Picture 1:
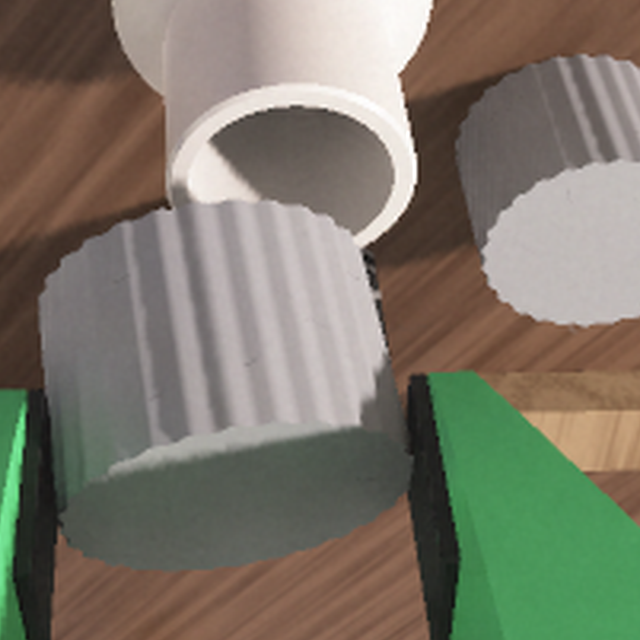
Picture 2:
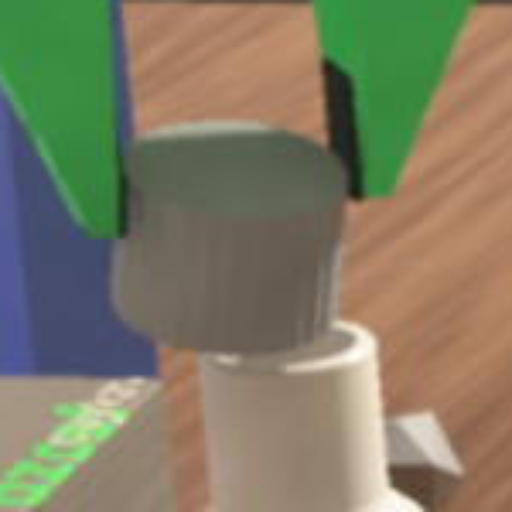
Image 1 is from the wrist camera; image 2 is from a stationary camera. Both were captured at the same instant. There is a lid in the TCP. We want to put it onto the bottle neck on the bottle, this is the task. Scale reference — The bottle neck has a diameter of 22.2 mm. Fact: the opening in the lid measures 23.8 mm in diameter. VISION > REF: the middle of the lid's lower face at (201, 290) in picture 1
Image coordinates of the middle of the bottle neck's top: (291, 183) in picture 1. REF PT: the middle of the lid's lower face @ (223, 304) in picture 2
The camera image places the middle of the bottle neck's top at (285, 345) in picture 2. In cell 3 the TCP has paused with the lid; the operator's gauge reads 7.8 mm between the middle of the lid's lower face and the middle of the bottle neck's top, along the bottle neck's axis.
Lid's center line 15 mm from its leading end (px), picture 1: (231, 457)
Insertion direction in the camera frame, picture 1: [-0.01, -0.61, 0.79]
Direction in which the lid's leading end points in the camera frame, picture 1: [-0.14, -0.75, 0.64]
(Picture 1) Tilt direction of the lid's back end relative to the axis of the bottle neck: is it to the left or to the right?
Right
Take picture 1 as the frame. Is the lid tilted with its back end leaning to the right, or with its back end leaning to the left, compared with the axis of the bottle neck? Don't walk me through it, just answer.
Right
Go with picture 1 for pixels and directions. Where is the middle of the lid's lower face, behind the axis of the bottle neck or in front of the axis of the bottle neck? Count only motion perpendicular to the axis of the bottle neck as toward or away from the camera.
Behind
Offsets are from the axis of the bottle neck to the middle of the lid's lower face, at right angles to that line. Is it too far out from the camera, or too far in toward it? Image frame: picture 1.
Too far out from the camera, 4.4 mm.
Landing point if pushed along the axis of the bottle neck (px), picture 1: (199, 224)
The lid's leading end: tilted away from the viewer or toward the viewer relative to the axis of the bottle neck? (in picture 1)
Toward
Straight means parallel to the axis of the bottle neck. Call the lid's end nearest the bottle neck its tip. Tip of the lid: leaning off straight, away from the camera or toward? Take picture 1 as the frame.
Toward
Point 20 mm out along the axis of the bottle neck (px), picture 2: (271, 191)
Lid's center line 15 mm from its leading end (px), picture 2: (232, 195)
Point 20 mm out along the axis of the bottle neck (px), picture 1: (310, 366)
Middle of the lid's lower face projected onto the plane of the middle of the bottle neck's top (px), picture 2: (229, 364)
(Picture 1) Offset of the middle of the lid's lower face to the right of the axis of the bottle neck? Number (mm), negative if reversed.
-8.4
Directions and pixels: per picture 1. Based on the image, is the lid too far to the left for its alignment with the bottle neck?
Yes
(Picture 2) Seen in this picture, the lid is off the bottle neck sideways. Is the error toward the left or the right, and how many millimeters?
Toward the left, 7.2 mm
